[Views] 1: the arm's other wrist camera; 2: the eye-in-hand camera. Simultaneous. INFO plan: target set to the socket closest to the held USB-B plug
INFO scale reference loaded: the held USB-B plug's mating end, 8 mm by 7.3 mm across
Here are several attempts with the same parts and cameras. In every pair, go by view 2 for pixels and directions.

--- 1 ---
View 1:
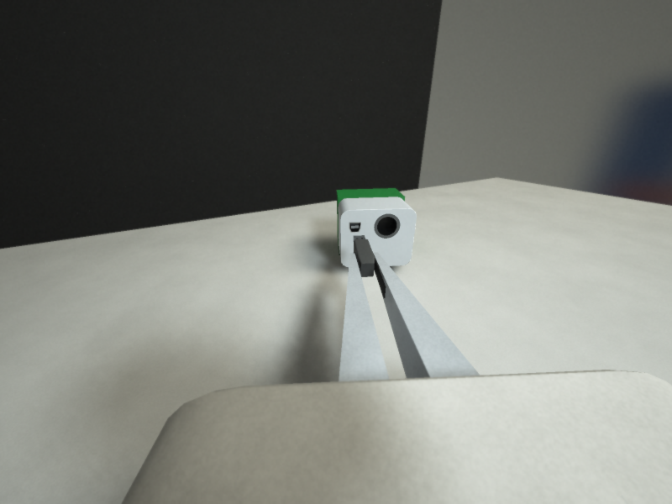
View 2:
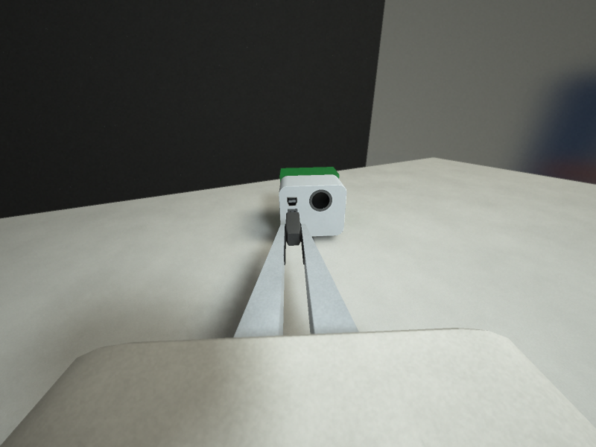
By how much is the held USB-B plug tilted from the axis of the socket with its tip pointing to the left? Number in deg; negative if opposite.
0
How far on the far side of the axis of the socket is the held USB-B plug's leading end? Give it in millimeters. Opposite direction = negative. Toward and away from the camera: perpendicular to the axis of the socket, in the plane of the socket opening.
0.0
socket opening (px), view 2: [292, 201]
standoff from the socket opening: 25.7 mm

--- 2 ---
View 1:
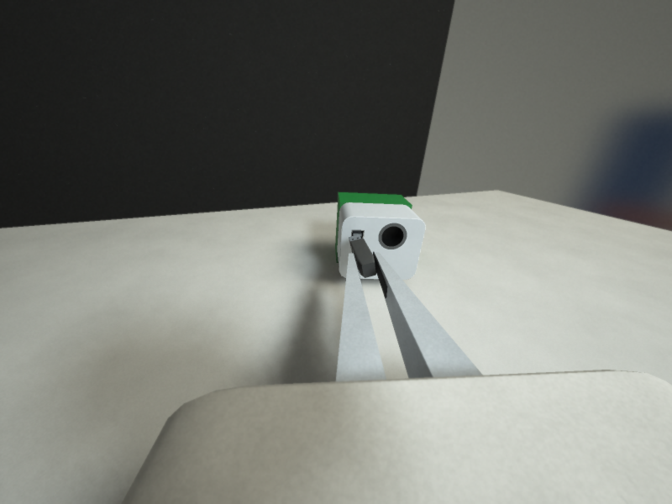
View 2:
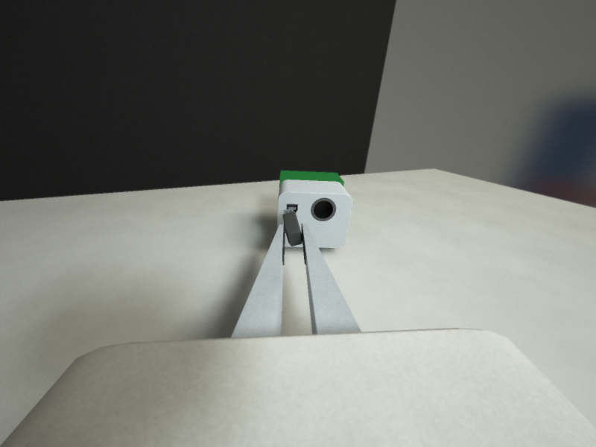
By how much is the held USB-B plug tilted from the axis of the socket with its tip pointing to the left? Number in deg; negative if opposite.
5
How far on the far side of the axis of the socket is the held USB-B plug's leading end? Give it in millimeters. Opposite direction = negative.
1.4
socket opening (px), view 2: [292, 208]
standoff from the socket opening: 5.2 mm
